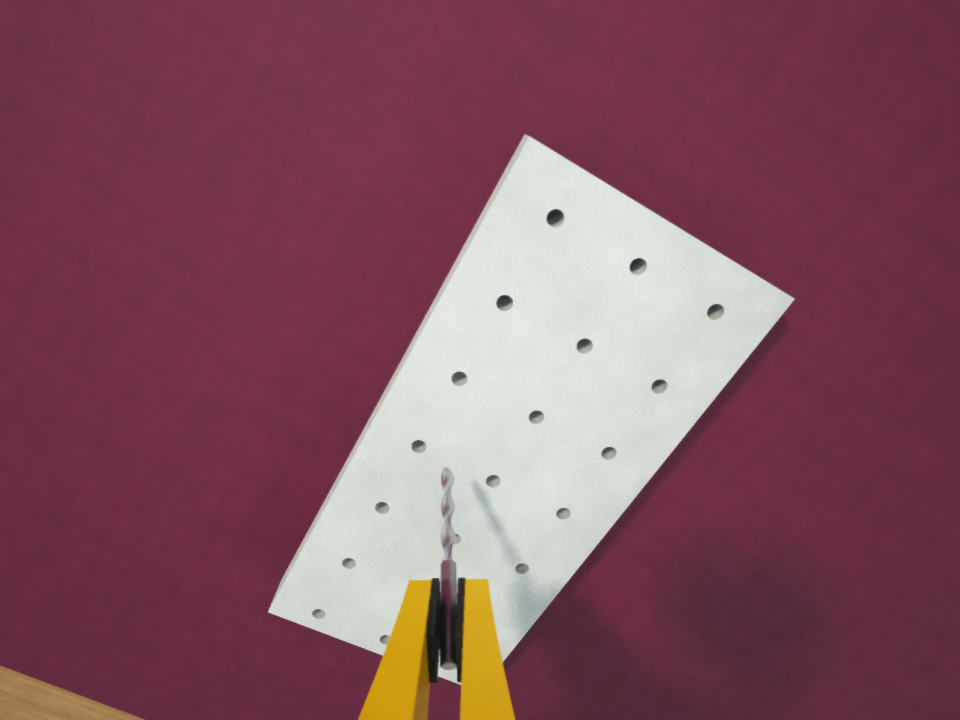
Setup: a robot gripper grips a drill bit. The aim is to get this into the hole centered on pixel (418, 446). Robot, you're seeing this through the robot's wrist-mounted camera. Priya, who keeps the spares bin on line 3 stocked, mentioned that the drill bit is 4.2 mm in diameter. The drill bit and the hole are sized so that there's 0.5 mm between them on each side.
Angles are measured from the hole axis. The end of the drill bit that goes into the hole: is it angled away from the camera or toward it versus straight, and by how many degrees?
Toward the camera, 13°

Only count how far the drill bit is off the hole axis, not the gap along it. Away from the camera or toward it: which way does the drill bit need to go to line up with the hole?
away

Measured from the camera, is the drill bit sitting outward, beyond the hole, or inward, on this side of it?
Inward

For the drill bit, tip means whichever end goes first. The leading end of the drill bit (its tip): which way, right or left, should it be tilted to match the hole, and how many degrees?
Right, 4°

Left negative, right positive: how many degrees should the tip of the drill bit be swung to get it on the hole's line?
4°

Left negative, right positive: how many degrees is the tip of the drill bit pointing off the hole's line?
-4°

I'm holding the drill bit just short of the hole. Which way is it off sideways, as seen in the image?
Right.
